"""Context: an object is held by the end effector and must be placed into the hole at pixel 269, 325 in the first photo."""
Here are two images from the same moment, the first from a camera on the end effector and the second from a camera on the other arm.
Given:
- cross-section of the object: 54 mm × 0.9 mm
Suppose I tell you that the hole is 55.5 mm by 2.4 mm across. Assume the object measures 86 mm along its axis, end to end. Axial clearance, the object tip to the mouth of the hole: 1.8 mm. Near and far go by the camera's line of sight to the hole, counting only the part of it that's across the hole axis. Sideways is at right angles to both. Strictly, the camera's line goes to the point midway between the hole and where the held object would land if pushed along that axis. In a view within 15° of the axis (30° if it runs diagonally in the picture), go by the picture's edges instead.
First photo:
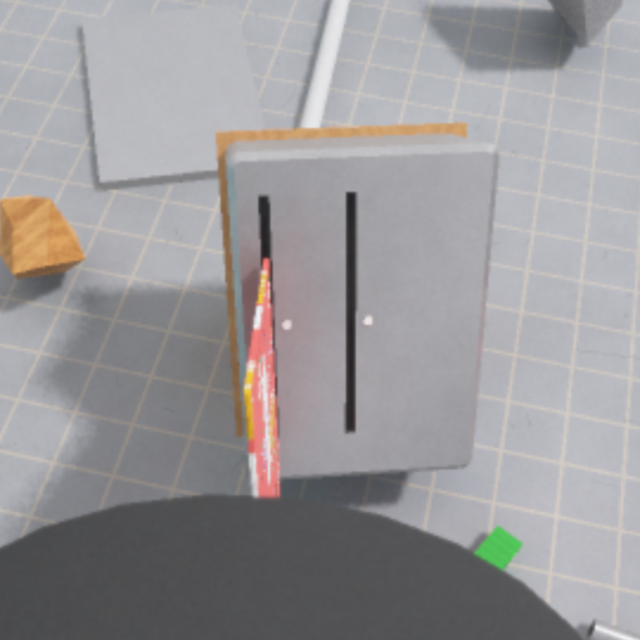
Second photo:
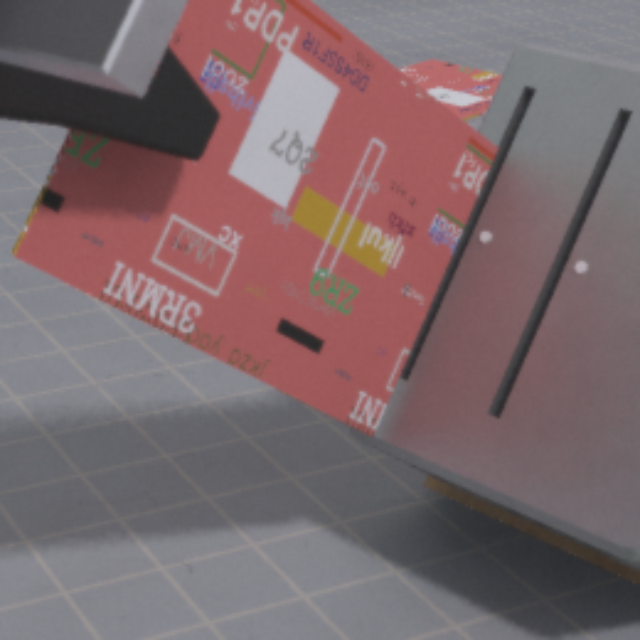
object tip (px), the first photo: x=272, y=377
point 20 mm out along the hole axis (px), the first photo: x=274, y=351
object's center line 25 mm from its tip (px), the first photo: x=270, y=416
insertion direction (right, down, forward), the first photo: [-0.08, -0.49, 0.87]
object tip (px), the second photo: x=435, y=290
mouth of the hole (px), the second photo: x=467, y=231
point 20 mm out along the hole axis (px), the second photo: x=410, y=189
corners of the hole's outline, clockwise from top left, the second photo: x=525, y=85, x=536, y=88, x=407, y=381, x=396, y=376
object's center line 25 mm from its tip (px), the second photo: x=351, y=237
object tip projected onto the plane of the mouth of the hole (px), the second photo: x=440, y=294
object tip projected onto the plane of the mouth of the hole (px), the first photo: x=272, y=375
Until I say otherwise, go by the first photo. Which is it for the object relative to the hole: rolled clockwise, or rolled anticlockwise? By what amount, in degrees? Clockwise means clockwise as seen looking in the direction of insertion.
1 degree anticlockwise
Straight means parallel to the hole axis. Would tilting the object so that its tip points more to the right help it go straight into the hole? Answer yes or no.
no
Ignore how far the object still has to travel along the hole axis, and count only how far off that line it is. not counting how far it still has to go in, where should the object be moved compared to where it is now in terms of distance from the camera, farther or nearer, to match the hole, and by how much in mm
nearer, 11.7 mm
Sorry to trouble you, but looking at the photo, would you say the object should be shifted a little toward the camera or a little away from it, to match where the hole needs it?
toward
